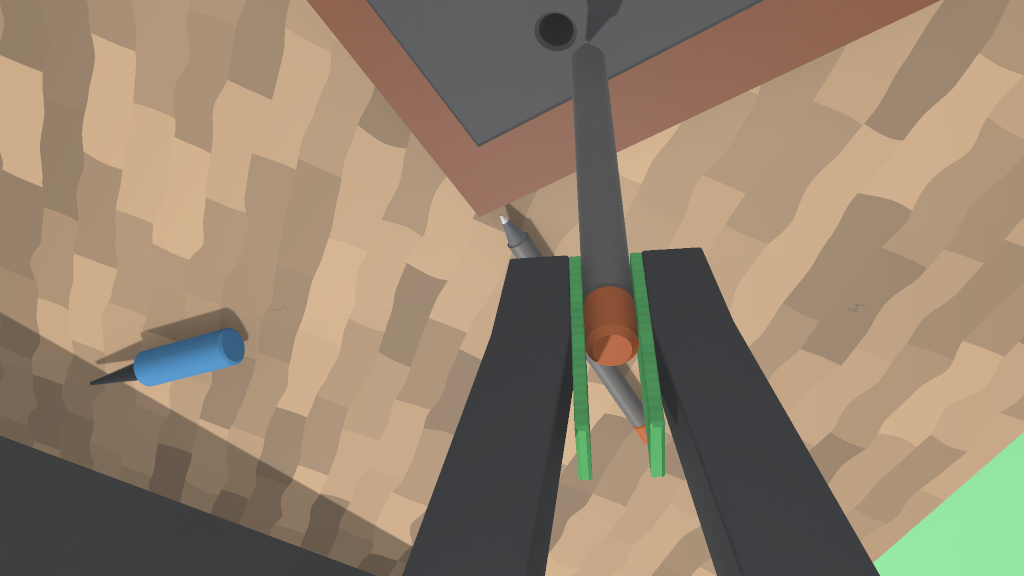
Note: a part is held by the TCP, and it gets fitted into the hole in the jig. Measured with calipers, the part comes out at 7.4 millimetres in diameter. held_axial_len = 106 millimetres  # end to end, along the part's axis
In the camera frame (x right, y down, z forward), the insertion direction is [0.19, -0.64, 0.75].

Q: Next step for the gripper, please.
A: Tilt the part's back end 7.9 degrees to the left and 6.4 degrees away from the viewer, pivoting on its leading end. Shift the part 7.3 mm to the left. Then push it straight in.
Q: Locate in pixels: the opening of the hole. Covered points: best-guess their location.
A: [555, 31]
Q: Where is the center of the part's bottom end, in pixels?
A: [586, 42]
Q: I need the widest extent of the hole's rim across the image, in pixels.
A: 35
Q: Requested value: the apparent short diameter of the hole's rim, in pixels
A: 32
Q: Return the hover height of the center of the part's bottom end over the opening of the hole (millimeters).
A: 0.2
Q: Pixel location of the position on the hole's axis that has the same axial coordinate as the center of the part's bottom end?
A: [555, 31]
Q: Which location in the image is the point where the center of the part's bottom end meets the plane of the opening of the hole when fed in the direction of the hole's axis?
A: [586, 42]
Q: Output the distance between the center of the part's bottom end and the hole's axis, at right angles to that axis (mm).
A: 7.3
